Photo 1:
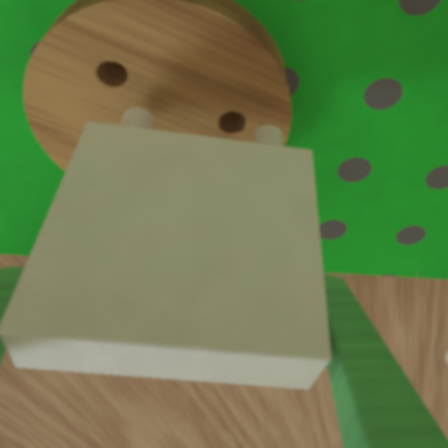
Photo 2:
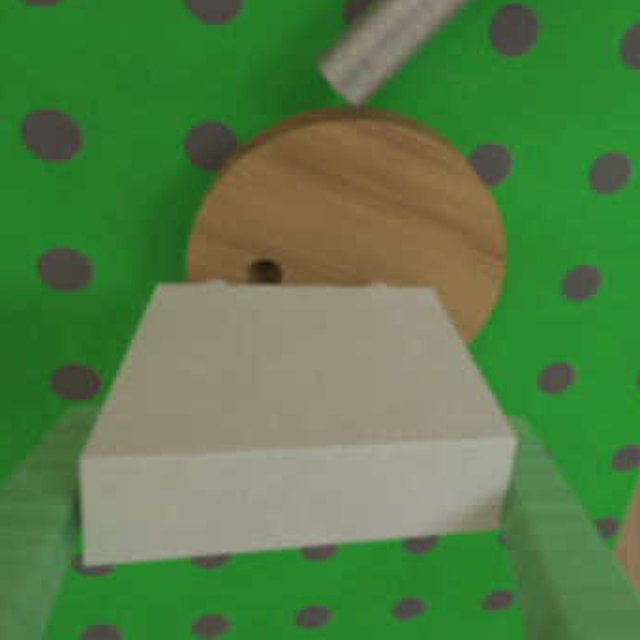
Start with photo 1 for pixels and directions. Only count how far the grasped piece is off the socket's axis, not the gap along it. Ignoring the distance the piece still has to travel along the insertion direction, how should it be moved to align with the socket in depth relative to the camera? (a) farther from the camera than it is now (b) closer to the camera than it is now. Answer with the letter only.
b

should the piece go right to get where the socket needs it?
no

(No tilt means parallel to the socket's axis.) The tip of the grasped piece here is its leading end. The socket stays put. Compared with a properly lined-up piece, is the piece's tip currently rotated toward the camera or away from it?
The tip is rotated 6.3° toward the camera.

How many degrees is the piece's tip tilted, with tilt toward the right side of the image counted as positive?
2.1°

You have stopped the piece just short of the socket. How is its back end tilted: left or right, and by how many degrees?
Left, 2.1°

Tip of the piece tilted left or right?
Right

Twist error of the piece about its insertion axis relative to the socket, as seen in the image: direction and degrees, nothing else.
counterclockwise 19.7°
